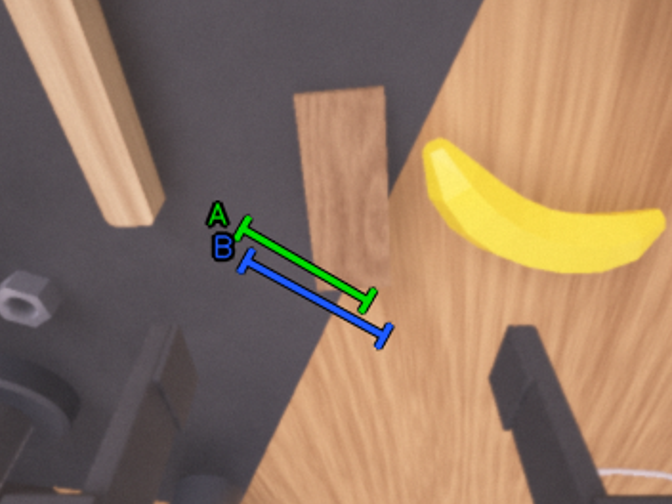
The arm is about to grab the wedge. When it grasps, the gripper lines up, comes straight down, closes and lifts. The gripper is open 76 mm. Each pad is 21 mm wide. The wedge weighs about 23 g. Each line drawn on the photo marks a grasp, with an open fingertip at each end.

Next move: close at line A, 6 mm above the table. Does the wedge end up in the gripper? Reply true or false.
false
